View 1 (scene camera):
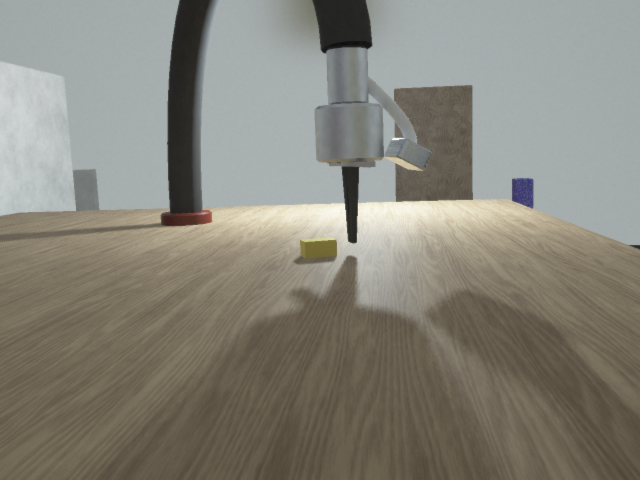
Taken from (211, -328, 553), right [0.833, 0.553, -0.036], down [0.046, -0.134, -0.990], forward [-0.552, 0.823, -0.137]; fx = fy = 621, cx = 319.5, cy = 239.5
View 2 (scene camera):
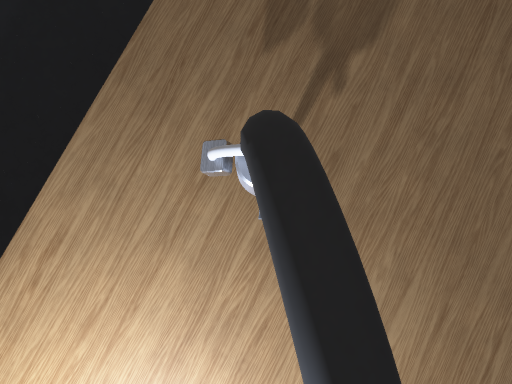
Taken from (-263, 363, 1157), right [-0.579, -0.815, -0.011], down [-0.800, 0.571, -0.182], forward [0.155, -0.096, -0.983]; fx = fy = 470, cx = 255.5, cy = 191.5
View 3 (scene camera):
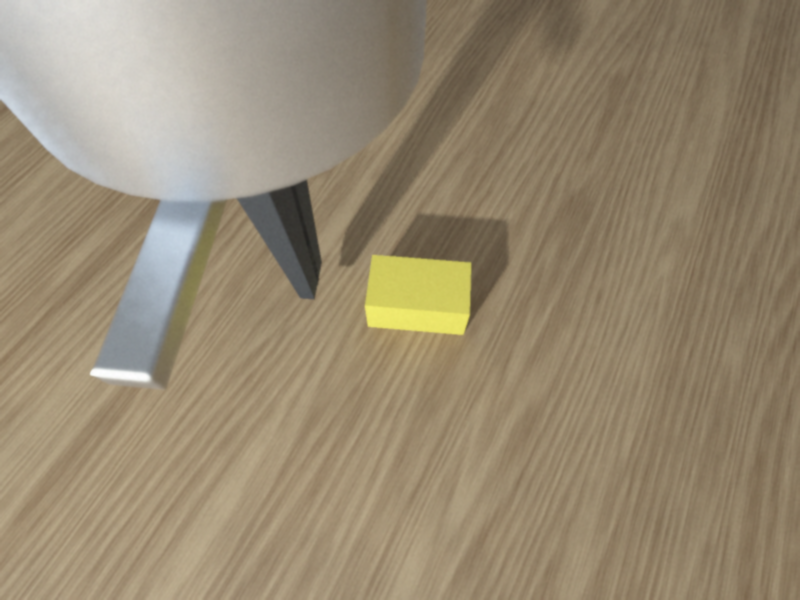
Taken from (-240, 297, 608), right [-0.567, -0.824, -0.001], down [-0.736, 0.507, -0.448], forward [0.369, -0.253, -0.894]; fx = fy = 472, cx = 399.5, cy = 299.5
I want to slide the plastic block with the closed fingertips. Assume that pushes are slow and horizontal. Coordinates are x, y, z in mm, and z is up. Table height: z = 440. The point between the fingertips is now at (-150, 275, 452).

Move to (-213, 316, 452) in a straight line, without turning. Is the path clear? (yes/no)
yes
